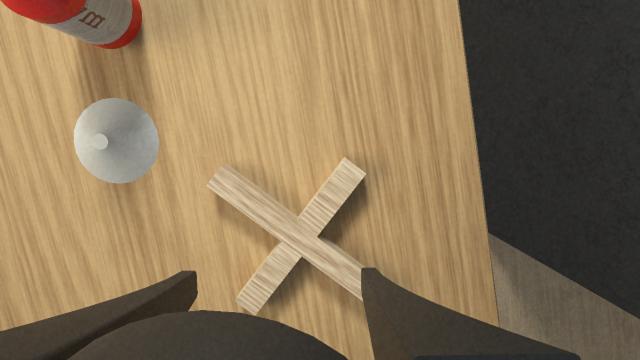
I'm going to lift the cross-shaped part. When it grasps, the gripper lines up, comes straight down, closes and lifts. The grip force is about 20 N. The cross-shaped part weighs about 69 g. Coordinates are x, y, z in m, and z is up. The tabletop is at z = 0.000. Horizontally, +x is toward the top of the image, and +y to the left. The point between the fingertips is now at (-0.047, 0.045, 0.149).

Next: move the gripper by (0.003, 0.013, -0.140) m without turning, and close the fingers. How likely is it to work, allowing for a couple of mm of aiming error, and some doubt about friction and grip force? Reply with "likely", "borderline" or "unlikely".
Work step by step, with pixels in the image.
Open fingertips: (240, 210) and (326, 208)
Their height above the table: 0.009 m
Way in: a finger hits the cross-shaped part at (327, 205).
Answer: unlikely

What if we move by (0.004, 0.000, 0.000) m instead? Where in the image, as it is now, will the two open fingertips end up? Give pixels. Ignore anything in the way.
(196, 274) and (361, 271)

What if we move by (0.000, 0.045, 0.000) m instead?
(93, 282) and (256, 280)

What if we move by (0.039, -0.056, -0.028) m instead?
(326, 185) and (469, 182)

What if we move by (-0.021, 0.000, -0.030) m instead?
(218, 297) and (354, 295)

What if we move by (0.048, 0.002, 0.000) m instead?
(186, 172) and (357, 169)

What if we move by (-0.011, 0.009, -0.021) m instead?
(194, 287) and (337, 285)

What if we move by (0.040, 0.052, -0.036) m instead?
(118, 180) and (254, 177)
